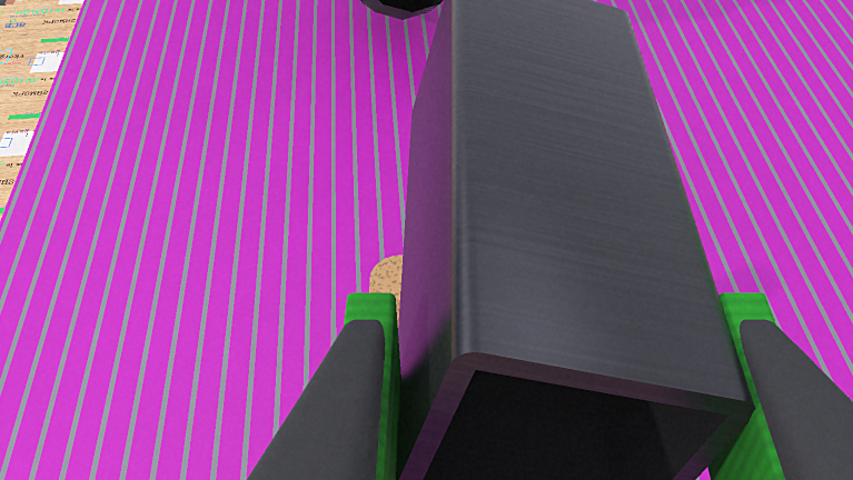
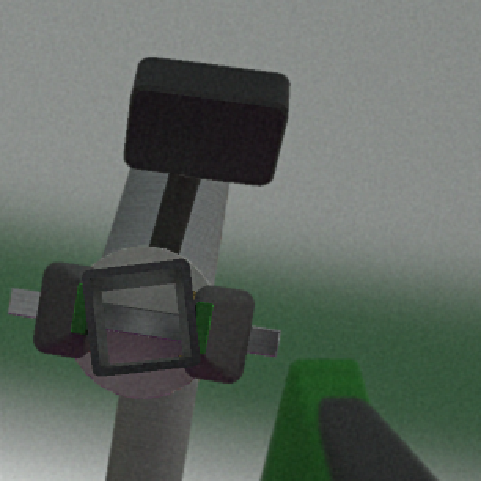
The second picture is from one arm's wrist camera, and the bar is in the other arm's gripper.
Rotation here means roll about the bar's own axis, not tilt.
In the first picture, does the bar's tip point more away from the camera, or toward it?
away

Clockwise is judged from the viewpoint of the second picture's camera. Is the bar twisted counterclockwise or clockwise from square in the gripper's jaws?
counterclockwise
